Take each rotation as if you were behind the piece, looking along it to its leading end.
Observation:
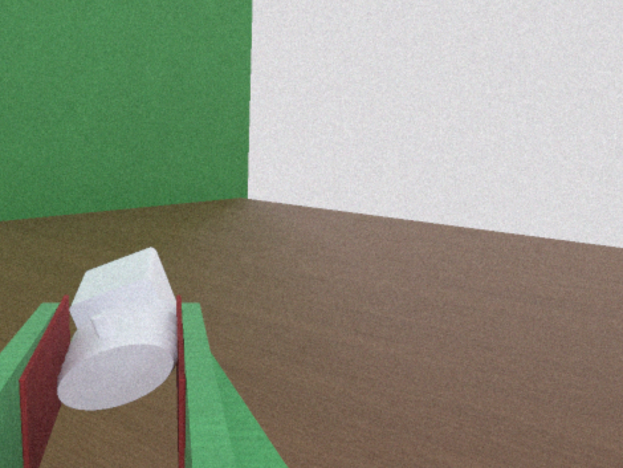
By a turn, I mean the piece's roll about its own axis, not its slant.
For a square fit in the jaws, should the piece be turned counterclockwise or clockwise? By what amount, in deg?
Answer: 21° clockwise

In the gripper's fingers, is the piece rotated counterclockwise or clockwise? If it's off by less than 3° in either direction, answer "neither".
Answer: Counterclockwise
